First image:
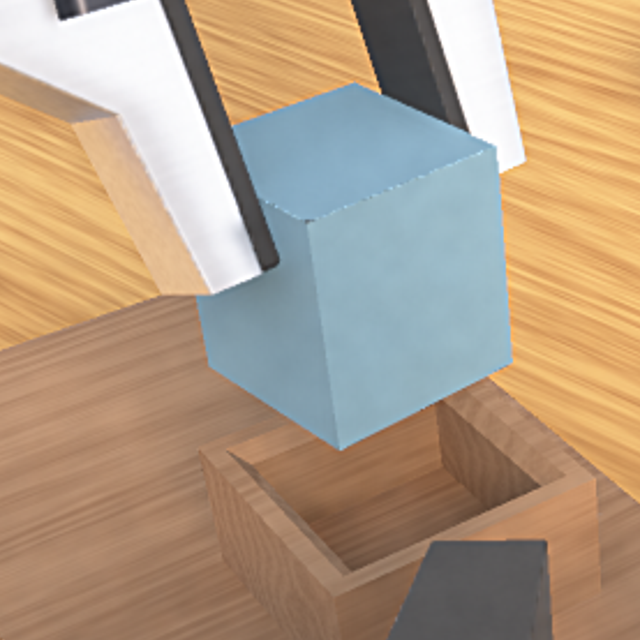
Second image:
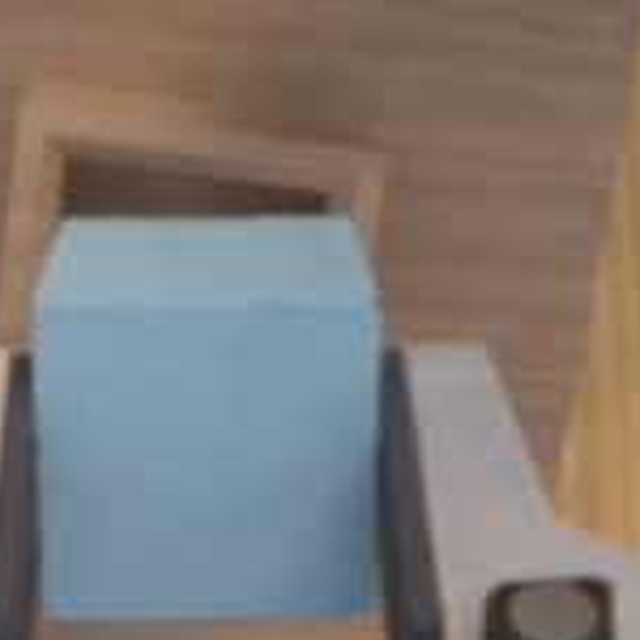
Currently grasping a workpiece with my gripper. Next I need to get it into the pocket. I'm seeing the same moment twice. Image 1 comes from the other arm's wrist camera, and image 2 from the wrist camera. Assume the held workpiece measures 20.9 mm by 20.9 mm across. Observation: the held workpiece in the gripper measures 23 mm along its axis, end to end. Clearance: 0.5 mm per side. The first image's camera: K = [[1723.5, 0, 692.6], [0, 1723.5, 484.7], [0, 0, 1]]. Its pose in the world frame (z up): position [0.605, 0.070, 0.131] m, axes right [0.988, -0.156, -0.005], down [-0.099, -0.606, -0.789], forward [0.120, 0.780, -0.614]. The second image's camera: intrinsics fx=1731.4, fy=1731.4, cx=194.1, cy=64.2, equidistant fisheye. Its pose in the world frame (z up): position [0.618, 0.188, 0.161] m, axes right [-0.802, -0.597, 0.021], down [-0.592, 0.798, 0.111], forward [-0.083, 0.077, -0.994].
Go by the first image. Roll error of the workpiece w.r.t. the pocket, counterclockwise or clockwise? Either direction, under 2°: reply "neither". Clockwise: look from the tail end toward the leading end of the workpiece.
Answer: Counterclockwise

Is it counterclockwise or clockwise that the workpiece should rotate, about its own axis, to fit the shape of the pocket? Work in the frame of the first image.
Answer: Clockwise

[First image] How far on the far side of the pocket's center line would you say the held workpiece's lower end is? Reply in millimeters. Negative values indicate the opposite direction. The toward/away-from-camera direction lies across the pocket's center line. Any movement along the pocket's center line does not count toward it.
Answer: -0.8

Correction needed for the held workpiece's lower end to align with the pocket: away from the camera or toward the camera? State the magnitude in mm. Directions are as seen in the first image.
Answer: Away, 0.8 mm

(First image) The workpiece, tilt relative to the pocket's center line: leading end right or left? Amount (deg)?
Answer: Left, 1°

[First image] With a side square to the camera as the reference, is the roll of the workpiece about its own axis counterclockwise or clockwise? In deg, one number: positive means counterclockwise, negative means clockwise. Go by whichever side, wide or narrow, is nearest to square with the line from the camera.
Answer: +34

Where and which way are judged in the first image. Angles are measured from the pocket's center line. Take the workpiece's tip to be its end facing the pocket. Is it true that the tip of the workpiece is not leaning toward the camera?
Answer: No

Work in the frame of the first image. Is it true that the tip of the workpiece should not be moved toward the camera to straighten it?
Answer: Yes
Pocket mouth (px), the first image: [394, 462]
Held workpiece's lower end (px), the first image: [361, 365]
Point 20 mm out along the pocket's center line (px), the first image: [370, 295]
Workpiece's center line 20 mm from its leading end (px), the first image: [336, 178]
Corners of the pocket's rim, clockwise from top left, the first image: [248, 451], [431, 377], [541, 473], [350, 559]
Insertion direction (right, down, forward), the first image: [0.00, 0.79, 0.61]
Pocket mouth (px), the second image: [179, 308]
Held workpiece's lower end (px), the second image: [208, 356]
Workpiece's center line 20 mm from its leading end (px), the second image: [207, 449]
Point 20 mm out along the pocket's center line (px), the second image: [182, 379]
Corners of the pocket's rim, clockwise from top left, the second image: [63, 158], [333, 196], [291, 451], [29, 417]
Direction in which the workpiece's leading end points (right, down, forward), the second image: [0.01, -0.13, 0.99]
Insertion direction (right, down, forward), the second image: [-0.02, -0.11, 0.99]
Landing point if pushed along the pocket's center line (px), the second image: [203, 312]
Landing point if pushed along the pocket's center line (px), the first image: [376, 469]

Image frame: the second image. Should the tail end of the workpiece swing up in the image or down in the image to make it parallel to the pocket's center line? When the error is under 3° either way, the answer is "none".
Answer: none
